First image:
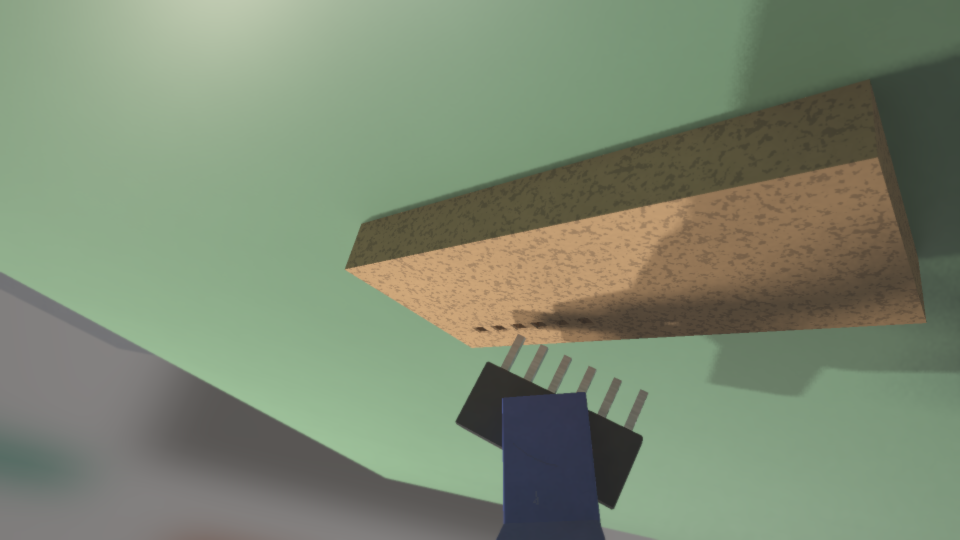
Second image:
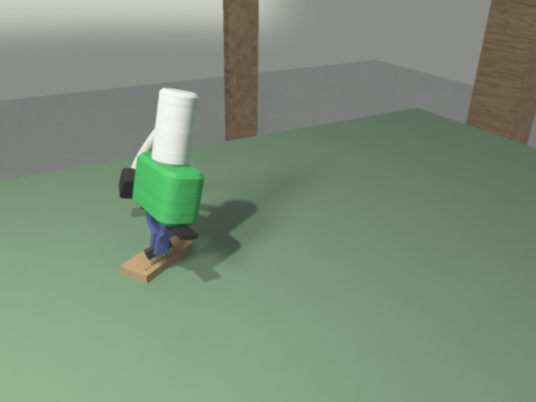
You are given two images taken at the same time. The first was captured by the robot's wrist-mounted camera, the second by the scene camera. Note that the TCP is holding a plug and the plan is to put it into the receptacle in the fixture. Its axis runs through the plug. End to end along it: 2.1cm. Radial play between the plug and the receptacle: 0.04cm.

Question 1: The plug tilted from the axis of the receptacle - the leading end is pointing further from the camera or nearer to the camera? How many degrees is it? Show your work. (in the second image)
Leading end at (162, 256)
10 mm back along its center line: (159, 250)
If it were straight, that would be at (161, 249)
The difference has a component of 0.8 px nearer to the camera
At about 0.46 px/mm, that's 0.8 / 0.46 = 1.7 mm
Its back end leans asin(1.7 / 10) = 10° that way, so its leading end points further from the camera
So: further, 10°
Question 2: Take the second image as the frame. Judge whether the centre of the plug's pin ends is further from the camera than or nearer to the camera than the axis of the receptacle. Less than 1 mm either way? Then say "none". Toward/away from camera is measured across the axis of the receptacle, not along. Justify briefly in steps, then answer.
The second image: leading end at (162, 256), receptacle at (153, 264)
The first image: leading end at (580, 362), receptacle at (529, 326)
Let g be the gap along the axis, d the offset away from the second image's camera, and s the offset to the right in the second image
s ≈ 10.4 mm
In the second image it looks 7.1 mm out along the axis: 0.83 g + 0.55 d - 0.01 s = 7.1
In the first image it looks 4.8 mm out along the axis: 0.93 g - 0.36 d + 0.05 s = 4.8
Solving: g = 6.1 mm, d = 3.9 mm
So: further
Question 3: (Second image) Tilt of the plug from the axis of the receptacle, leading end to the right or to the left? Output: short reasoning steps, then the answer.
Leading end at (162, 256)
10 mm back along its center line: (159, 250)
If it were straight, that would be at (161, 249)
The difference has a component of 2.2 px to the left
At about 0.89 px/mm, that's 2.2 / 0.89 = 2.5 mm
Its back end leans asin(2.5 / 10) = 14° that way, so its leading end points to the right
So: right
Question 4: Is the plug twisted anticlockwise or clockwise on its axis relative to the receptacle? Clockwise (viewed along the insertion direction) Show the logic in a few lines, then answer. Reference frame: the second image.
Across its leading end, its midline runs from (152, 262) to (172, 250)
Matched to the receptacle, that would run from (155, 265) to (169, 248)
So it's rolled about 27° clockwise
So: clockwise
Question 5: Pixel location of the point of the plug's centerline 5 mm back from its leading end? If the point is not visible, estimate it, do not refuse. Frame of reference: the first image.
(569, 386)
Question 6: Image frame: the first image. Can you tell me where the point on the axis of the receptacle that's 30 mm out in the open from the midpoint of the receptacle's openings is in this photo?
(498, 480)
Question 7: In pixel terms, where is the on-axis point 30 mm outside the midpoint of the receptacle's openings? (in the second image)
(151, 242)
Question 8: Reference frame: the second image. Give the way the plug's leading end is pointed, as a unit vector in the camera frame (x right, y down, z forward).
[0.18, 0.75, 0.64]
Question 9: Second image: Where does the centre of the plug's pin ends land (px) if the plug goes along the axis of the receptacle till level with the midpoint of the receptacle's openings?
(162, 261)
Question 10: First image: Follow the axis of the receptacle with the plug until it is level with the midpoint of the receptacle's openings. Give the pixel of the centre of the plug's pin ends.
(584, 333)
